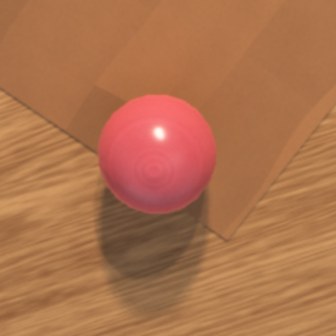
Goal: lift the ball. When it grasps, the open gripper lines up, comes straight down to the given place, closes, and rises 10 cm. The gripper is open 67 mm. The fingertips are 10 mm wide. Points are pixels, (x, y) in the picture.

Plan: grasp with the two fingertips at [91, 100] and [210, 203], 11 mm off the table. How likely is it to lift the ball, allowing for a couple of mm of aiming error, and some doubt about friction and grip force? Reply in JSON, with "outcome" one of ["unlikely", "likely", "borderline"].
{"outcome": "likely"}
